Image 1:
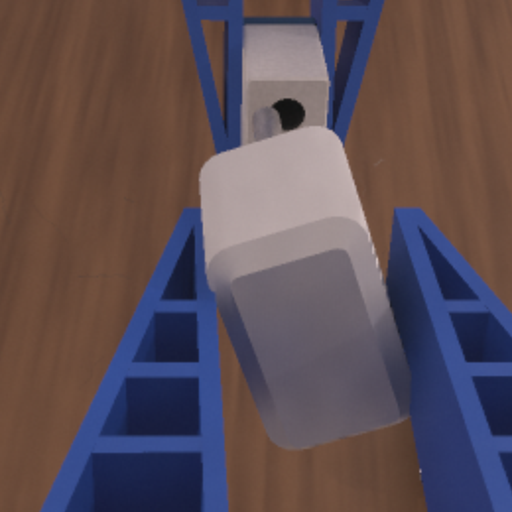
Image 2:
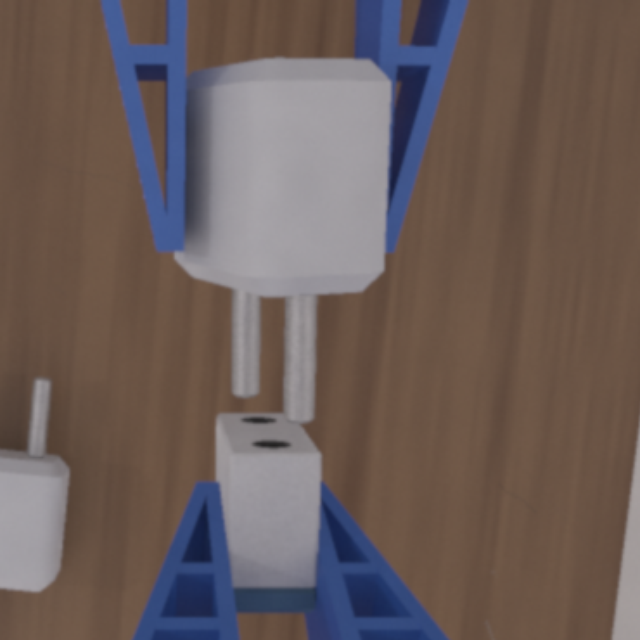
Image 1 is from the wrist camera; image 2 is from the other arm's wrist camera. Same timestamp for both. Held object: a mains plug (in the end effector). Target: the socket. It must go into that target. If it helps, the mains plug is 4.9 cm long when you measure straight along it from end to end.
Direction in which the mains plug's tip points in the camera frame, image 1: [-0.02, -0.49, 0.87]

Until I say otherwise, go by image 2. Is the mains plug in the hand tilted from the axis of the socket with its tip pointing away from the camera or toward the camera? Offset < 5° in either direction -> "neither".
neither
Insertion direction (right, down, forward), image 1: [0.00, -0.53, 0.85]
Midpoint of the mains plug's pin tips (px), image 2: [270, 407]
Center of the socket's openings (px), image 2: [264, 431]
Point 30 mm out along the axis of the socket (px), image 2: [269, 232]
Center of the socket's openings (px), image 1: [284, 166]

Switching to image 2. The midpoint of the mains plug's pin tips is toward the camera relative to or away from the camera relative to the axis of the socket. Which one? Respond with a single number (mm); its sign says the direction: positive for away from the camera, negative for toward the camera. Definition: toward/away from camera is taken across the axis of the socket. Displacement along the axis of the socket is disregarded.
-2.0

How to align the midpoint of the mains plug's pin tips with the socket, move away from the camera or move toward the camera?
Away

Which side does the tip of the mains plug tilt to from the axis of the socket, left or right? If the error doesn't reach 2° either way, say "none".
none
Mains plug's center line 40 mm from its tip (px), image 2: [274, 132]

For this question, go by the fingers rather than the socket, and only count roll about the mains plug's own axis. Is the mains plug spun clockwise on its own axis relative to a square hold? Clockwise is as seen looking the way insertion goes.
No
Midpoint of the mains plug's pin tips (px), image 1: [282, 168]

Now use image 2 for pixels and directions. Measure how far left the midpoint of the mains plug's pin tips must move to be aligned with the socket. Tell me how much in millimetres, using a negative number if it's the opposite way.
+0.8

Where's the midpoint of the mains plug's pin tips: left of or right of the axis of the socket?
Right
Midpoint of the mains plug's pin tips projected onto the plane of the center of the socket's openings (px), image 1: [280, 155]
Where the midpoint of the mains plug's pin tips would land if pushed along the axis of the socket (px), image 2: [270, 434]
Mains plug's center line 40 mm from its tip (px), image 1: [310, 312]

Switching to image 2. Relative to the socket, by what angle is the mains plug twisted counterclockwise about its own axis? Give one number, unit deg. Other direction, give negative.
+19

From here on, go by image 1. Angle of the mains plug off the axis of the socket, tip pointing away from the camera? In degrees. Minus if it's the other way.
+2

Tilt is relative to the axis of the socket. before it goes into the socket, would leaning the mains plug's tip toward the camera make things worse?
no
